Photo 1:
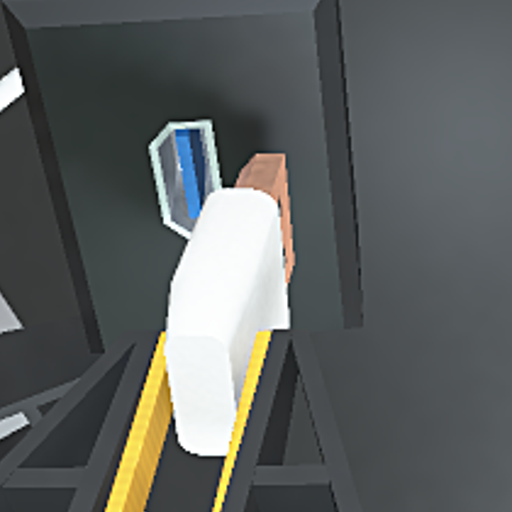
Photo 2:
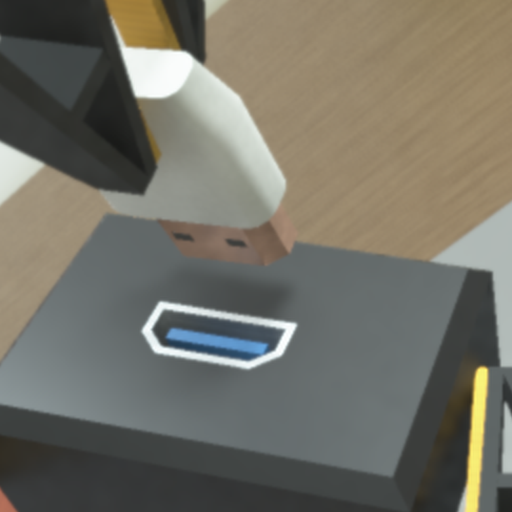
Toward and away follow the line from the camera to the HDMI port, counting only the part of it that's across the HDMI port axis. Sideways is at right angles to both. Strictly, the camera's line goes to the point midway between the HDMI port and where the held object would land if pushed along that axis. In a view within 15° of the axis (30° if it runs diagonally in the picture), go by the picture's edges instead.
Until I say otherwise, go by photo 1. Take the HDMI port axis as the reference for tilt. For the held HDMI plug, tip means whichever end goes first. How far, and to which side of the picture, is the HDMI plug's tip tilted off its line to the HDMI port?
11° to the right
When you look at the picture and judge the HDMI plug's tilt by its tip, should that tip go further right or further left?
The tip should go further left.
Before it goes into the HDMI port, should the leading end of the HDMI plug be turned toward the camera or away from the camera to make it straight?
toward
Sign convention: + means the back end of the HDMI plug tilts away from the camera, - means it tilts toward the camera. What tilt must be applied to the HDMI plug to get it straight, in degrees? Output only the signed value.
+3
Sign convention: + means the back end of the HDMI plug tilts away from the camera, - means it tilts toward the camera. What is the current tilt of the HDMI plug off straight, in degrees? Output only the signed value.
-3
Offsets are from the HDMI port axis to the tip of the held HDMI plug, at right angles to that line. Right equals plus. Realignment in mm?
-8.2 mm
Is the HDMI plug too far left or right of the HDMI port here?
right
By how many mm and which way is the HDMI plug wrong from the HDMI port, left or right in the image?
8.2 mm right
